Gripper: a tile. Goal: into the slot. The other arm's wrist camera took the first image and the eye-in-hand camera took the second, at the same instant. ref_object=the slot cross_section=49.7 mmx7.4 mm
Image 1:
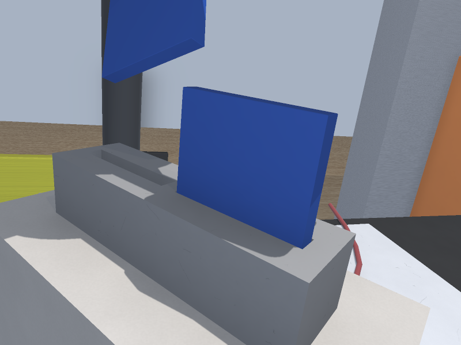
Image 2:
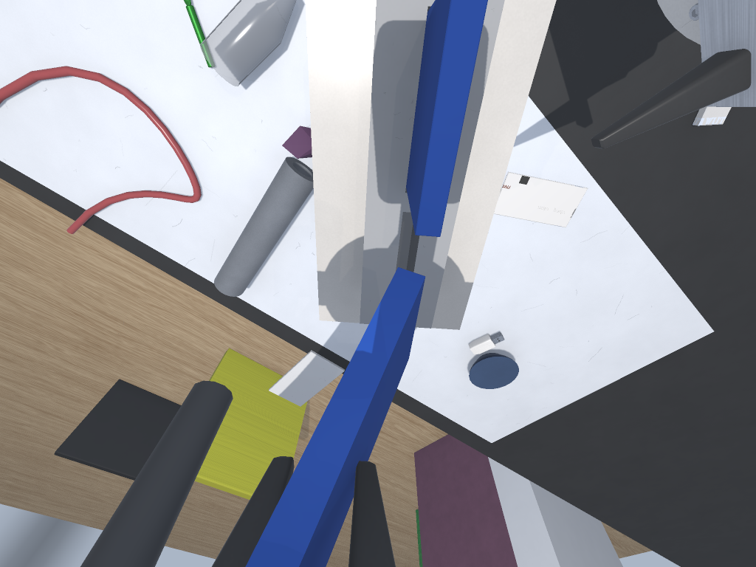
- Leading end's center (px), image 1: (148, 63)
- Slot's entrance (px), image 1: (127, 165)
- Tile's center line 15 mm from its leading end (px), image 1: (151, 27)
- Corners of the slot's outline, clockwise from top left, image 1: (86, 151), (101, 149), (176, 181), (161, 185)
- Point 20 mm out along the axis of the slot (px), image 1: (128, 117)
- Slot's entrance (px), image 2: (404, 270)
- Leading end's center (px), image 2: (404, 322)
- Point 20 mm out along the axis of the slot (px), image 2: (407, 299)
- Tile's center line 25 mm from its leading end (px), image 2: (368, 406)
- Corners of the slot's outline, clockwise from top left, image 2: (402, 211), (423, 213), (406, 317), (390, 316)
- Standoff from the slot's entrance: 41 mm
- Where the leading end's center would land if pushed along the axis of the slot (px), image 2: (399, 253)
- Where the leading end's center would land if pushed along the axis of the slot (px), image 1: (145, 168)
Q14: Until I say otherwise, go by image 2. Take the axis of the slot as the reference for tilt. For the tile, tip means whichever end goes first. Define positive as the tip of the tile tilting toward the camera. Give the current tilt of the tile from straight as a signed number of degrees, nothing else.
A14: 19
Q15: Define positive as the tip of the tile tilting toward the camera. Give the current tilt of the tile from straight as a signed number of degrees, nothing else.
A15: 19
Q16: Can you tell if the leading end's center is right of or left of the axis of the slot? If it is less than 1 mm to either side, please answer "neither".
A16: Left
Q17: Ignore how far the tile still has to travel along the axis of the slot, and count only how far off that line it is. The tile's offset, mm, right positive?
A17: -2 mm
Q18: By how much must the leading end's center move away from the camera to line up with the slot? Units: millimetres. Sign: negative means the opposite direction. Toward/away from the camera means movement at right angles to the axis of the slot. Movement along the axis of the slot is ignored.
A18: 8
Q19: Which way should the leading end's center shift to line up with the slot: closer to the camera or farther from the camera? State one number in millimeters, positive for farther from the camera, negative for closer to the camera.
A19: 8
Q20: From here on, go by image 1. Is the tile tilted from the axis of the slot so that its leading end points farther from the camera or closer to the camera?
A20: Closer
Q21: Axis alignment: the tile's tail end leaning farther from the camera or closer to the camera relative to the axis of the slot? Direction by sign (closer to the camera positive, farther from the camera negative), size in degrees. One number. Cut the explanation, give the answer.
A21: -31
